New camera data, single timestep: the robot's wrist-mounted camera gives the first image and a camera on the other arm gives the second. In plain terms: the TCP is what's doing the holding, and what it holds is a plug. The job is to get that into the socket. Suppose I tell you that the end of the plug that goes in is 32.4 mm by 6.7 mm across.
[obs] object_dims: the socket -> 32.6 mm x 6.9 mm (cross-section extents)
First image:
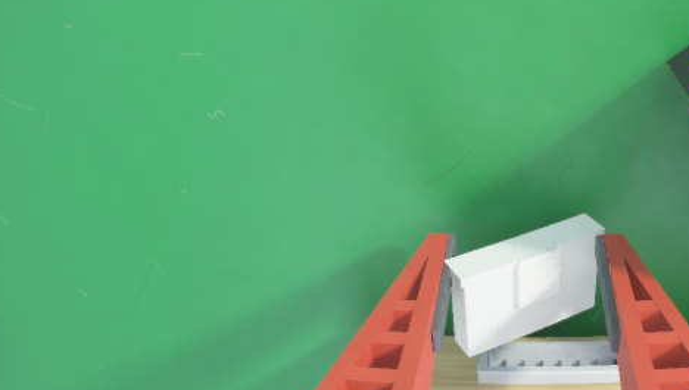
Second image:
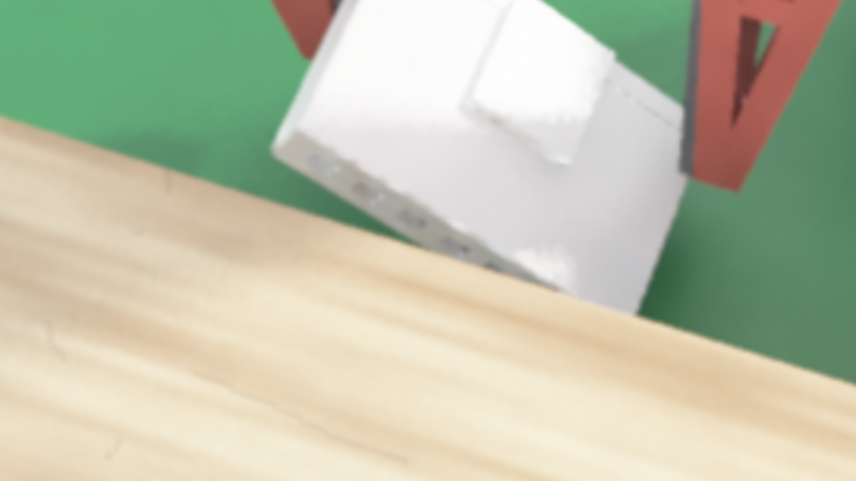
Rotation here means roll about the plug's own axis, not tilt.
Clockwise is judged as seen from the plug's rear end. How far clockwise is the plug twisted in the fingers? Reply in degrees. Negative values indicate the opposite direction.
-32

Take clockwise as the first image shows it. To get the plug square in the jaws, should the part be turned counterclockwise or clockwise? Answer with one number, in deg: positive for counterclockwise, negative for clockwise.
-32

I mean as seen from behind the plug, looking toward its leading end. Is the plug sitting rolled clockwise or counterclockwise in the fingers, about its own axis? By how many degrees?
Counterclockwise, 32°
